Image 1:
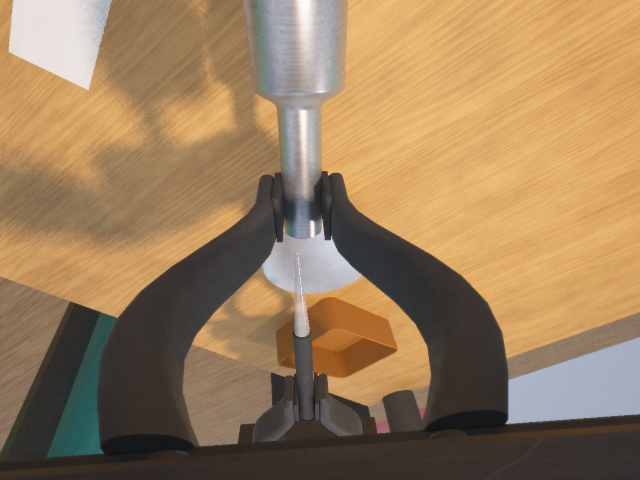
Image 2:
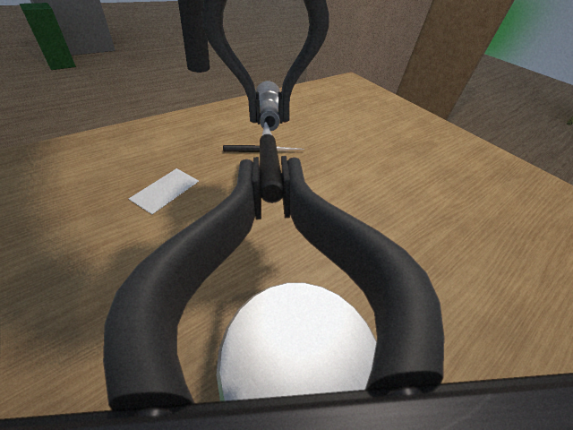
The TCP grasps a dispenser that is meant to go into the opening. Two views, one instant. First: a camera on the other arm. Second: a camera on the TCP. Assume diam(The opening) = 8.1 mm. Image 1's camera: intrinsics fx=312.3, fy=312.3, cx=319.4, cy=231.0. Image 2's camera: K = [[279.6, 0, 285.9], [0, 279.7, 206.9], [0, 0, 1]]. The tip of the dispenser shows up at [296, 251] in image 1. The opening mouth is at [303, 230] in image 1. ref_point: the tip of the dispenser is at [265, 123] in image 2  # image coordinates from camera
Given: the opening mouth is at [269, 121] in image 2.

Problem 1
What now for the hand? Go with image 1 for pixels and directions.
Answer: Shift the dispenser 2.9 mm right and 1.0 mm away from the camera. Then slide it straight in.

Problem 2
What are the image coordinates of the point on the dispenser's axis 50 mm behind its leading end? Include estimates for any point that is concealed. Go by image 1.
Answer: [302, 340]

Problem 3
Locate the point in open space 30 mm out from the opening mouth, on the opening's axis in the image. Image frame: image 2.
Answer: [270, 132]

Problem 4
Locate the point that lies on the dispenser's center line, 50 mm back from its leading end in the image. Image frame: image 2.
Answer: [267, 144]

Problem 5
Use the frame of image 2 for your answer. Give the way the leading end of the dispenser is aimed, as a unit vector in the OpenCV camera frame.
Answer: [-0.08, -0.49, 0.87]

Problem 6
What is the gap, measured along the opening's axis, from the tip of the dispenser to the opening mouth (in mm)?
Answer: 9.3 mm

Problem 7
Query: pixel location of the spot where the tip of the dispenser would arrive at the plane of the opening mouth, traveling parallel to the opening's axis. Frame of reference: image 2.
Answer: [265, 120]

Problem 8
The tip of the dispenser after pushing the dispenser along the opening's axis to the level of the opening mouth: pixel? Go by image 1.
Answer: [295, 231]

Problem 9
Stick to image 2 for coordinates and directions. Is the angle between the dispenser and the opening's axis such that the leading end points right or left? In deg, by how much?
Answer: Left, 1 degree
